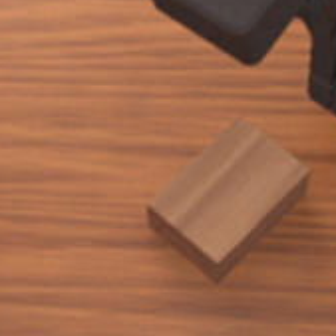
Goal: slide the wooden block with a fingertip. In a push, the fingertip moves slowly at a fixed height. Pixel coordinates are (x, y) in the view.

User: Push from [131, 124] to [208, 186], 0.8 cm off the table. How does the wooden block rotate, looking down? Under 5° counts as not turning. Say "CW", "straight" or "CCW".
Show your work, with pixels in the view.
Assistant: In the view, it goes mostly right.
The center of mass is at [228, 198].
The push's line passes through the center of mass.
Pushing right, through the center of mass, slides it with almost no turn.
Answer: straight
